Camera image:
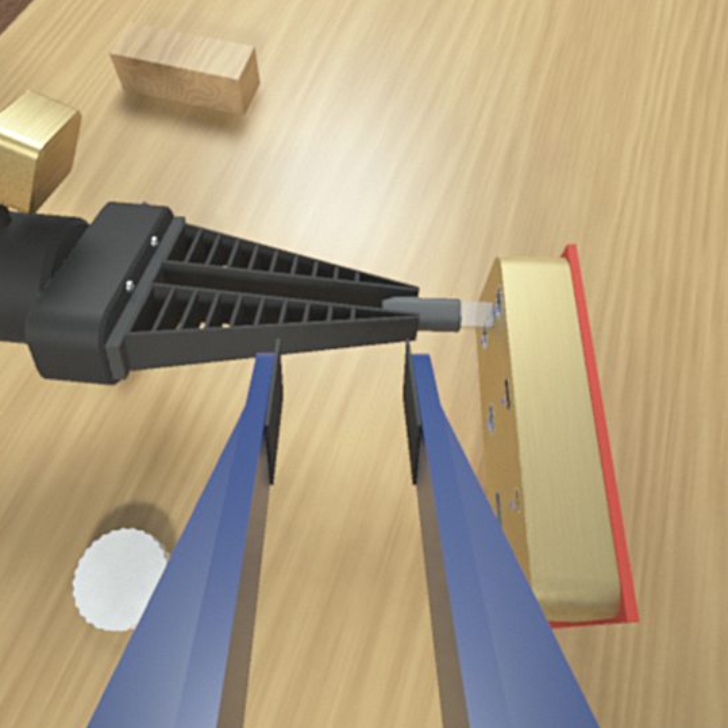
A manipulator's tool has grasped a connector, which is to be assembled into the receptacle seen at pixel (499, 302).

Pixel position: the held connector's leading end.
(492, 316)
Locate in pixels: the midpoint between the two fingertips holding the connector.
(418, 313)
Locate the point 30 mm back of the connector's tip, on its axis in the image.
(427, 314)
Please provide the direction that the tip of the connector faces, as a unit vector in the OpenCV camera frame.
[1.00, 0.03, -0.05]
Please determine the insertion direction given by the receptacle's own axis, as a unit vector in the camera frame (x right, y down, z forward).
[1.00, 0.03, -0.02]
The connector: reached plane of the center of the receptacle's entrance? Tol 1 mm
Yes
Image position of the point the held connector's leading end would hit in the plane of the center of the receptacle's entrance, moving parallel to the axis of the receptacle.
(493, 316)
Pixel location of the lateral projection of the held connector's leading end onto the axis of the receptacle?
(498, 302)
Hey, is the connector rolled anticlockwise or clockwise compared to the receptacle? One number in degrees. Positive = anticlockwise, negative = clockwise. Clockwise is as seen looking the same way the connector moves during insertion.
-8.2
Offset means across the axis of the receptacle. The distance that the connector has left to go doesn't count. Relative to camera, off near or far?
Far
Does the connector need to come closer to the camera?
Yes.
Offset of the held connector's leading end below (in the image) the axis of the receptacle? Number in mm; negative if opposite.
6.3
